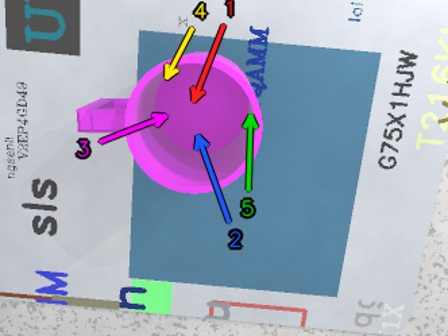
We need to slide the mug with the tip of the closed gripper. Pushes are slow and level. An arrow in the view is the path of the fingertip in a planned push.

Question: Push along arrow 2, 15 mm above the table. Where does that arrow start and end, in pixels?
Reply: From (228, 221) to (198, 136)

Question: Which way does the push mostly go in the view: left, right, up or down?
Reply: up

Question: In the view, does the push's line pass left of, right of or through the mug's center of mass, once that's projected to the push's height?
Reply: Through it

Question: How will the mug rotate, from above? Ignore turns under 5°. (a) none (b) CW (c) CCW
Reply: a
